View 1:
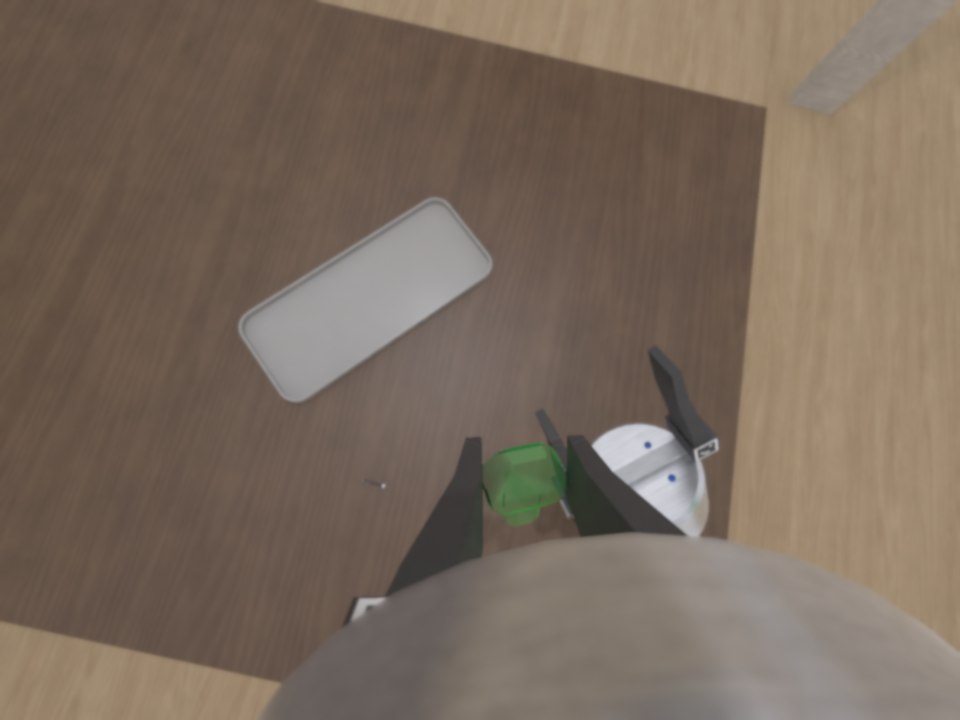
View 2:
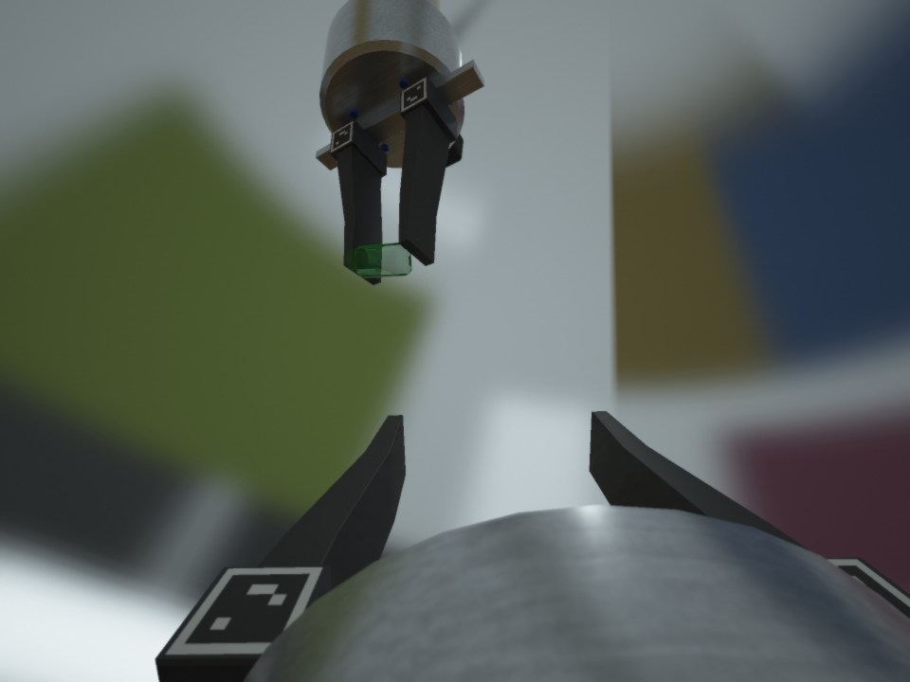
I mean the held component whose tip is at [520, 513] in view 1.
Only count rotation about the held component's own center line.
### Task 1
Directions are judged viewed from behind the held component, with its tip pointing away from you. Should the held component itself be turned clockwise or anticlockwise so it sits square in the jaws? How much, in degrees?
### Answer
Clockwise, 14°
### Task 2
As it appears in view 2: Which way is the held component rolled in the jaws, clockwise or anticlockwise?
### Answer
Clockwise
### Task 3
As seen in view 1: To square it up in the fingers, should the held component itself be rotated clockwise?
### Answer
Yes
